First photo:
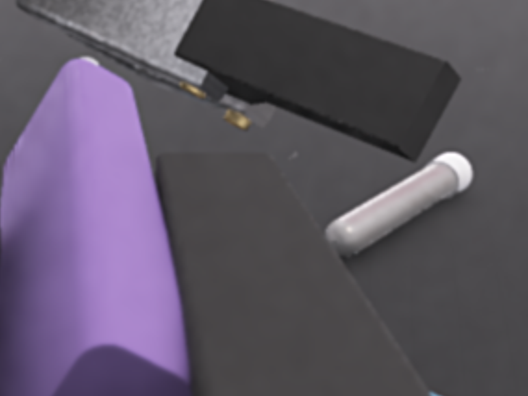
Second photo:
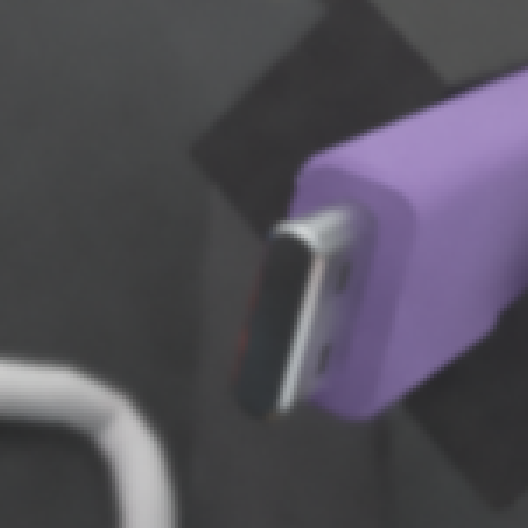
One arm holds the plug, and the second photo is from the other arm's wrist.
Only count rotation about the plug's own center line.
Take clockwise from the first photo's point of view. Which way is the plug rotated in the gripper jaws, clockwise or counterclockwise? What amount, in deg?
Clockwise, 31°
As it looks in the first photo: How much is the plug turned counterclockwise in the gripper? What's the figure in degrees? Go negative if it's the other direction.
-31
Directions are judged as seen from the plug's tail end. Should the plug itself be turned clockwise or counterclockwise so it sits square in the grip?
Counterclockwise
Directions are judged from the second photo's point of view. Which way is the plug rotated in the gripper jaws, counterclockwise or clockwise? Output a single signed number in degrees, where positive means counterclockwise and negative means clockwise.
31
